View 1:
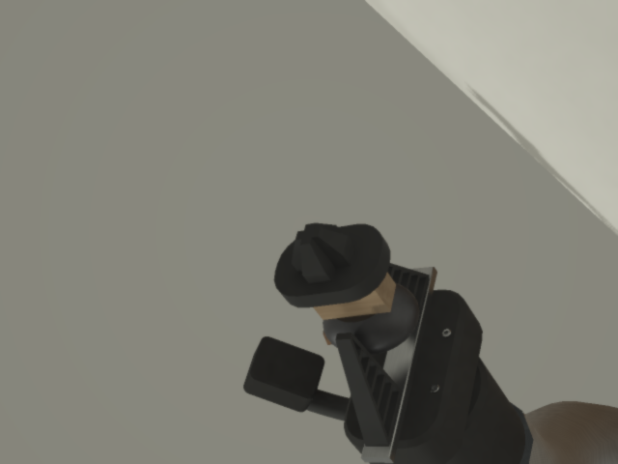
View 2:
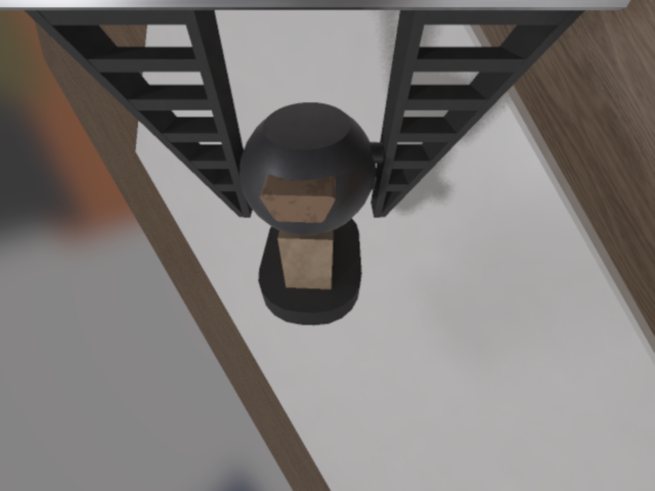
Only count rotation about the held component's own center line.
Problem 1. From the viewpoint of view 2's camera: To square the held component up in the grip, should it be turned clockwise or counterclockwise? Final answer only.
counterclockwise
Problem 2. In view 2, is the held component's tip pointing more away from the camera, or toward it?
away
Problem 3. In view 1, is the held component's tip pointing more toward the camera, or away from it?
toward
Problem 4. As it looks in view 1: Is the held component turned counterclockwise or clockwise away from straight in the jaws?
counterclockwise
